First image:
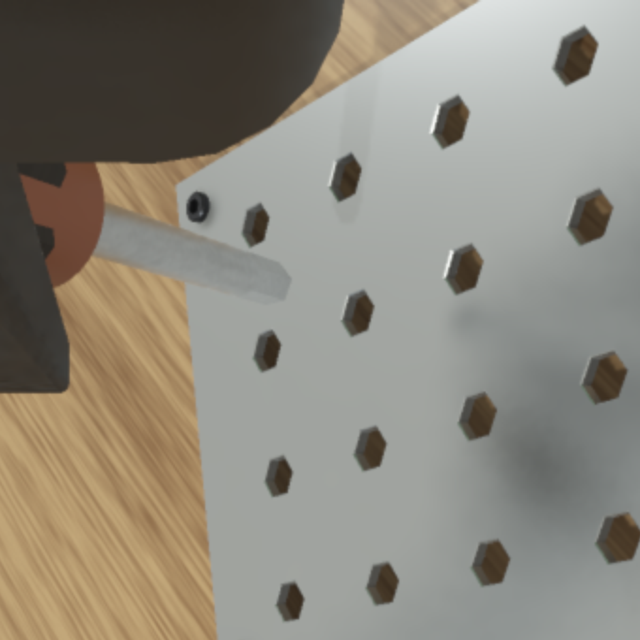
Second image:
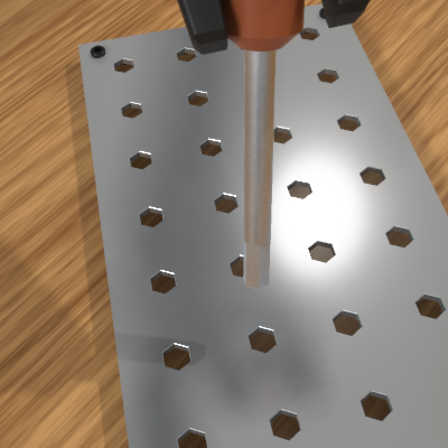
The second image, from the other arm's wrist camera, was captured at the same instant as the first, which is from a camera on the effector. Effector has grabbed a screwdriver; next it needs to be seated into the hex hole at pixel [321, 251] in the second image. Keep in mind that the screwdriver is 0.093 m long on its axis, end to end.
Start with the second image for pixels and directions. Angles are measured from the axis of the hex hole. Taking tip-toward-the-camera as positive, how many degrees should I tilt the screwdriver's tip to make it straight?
-23.7 degrees
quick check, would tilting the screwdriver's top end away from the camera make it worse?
yes
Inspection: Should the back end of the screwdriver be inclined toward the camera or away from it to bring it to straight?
The back end should be inclined 23.7° toward the camera.
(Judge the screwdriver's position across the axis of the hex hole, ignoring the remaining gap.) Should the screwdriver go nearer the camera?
No
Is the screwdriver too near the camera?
Yes
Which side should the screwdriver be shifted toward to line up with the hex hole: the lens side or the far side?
the far side
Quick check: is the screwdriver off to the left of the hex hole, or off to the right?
It's off to the left.
